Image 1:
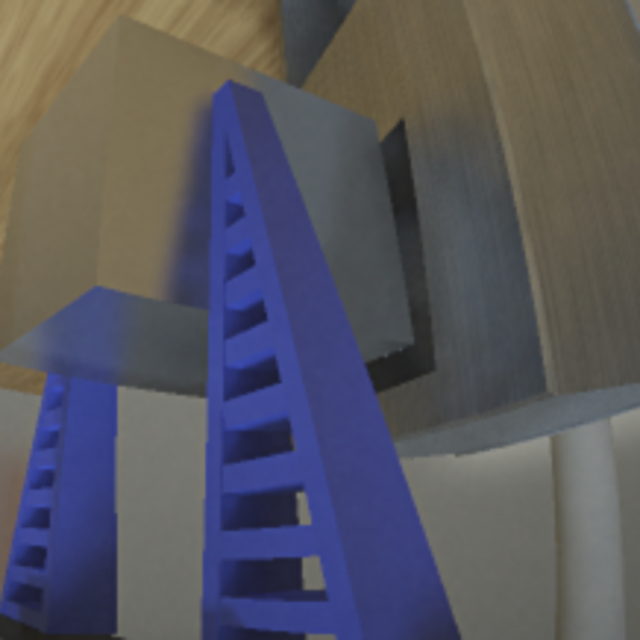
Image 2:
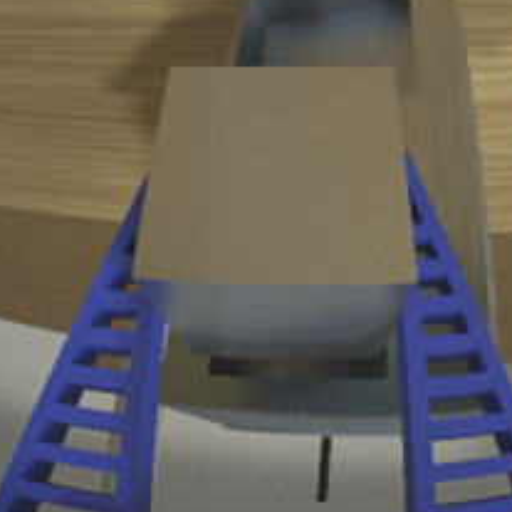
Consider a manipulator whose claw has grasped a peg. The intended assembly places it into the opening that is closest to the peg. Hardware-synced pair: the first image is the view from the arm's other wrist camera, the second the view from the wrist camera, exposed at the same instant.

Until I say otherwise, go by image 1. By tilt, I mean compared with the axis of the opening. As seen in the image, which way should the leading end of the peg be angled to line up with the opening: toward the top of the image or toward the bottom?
top
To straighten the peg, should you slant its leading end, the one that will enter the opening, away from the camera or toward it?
toward
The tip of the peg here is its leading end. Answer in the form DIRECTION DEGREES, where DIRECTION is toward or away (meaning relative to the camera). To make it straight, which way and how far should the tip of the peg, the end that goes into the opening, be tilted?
toward 17
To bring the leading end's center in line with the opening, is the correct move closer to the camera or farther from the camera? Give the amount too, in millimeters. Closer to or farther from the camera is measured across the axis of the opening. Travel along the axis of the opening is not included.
closer, 0.4 mm
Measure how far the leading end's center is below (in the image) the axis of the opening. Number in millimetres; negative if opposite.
-1.3
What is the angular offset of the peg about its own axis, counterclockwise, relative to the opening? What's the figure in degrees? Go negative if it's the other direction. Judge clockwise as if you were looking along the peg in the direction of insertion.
+4
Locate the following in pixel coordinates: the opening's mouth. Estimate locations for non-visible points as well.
(359, 279)
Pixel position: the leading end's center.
(312, 269)
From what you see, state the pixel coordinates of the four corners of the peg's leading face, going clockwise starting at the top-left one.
(242, 216), (375, 120), (414, 343), (249, 403)
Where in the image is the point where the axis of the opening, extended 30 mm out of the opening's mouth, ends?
(204, 266)
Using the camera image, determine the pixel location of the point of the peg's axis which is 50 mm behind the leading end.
(57, 200)
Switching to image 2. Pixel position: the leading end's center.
(287, 275)
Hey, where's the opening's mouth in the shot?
(299, 293)
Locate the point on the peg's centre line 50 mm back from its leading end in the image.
(277, 168)
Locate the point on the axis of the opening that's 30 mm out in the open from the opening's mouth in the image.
(253, 246)
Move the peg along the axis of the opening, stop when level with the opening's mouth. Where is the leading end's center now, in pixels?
(300, 288)
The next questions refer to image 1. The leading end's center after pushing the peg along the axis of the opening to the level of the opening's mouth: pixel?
(359, 273)
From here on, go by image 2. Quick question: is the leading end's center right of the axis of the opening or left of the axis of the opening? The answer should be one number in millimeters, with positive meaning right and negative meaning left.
+0.1
